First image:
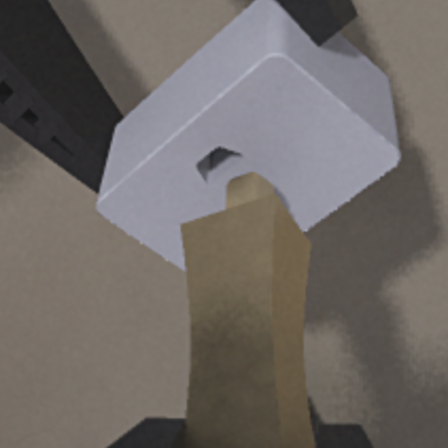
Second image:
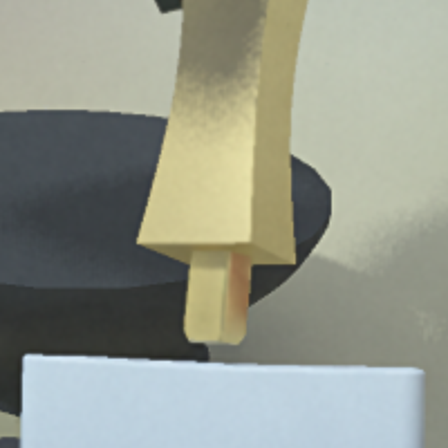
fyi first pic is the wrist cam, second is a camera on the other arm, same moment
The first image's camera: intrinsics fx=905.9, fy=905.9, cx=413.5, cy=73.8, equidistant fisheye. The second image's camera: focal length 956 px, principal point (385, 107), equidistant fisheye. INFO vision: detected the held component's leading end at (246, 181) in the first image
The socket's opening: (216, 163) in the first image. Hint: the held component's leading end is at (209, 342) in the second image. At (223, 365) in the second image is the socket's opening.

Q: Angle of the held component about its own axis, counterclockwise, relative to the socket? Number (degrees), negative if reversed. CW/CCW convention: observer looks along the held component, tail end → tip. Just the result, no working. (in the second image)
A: -21

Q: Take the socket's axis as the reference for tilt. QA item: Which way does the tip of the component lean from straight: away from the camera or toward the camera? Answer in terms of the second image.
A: The tip leans 5° toward the camera.

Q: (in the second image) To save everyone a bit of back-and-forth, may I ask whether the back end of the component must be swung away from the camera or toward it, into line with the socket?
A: Toward

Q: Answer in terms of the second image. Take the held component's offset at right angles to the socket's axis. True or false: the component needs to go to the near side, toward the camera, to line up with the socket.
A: True

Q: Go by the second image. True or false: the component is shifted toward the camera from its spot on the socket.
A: False

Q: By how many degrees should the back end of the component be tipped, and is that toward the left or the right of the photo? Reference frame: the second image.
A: 3°, toward the left.

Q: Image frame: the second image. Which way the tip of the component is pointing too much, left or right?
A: It points too much to the left.

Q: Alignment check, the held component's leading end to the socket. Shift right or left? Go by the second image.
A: right

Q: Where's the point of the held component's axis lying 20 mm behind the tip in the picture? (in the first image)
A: (247, 319)

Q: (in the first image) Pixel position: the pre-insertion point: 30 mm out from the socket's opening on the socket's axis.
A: (199, 360)

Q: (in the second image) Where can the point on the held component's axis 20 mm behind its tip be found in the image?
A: (229, 136)

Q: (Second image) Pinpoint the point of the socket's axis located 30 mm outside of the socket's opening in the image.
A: (235, 40)

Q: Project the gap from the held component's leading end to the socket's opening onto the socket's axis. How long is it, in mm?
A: 2.1 mm

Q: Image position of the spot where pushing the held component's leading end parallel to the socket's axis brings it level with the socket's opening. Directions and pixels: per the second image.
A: (208, 364)

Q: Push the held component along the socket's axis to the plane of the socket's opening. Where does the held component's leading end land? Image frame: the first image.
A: (247, 170)

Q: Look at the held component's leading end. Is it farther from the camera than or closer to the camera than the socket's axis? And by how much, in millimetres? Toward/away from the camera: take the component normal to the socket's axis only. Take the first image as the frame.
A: 0.7 mm farther

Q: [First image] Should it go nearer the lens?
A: Yes
